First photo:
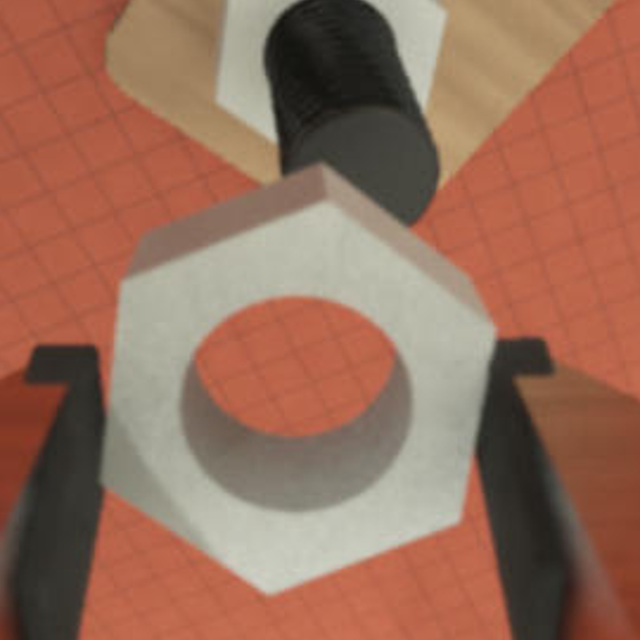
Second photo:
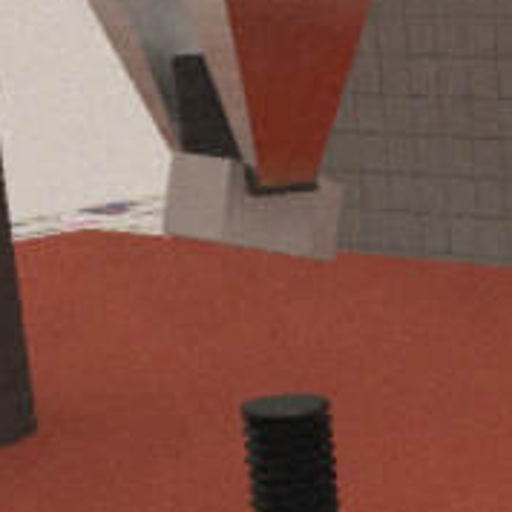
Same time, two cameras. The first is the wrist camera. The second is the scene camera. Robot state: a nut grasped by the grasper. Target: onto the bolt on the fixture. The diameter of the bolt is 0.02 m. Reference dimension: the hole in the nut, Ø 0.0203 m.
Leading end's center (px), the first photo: (295,342)
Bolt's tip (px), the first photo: (363,180)
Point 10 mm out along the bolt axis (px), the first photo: (373,221)
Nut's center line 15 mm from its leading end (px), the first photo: (296,398)
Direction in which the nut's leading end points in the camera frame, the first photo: [-0.08, -0.28, 0.96]
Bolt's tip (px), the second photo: (285,402)
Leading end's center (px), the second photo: (247,248)
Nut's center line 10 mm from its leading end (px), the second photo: (254,201)
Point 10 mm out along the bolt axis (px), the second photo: (280,356)
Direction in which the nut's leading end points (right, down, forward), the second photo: [-0.17, 0.97, 0.15]
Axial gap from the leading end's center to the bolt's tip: 31.8 mm
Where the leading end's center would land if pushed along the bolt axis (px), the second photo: (262,394)
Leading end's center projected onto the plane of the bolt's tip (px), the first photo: (275,191)
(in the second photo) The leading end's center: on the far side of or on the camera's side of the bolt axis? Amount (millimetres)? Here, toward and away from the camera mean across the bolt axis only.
Far side, 9.7 mm
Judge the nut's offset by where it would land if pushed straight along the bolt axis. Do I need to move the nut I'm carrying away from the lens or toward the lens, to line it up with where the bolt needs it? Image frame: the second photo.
I need to move it toward the lens.
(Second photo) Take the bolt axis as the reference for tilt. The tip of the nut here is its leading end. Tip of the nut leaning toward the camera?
Yes
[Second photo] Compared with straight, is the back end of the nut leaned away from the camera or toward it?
Away from the camera
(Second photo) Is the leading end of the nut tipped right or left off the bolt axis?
Left
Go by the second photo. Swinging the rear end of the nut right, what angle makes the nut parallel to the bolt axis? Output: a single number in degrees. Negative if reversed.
-14
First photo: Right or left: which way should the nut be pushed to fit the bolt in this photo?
It should be pushed to the right.
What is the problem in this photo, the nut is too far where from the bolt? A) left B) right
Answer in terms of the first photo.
A
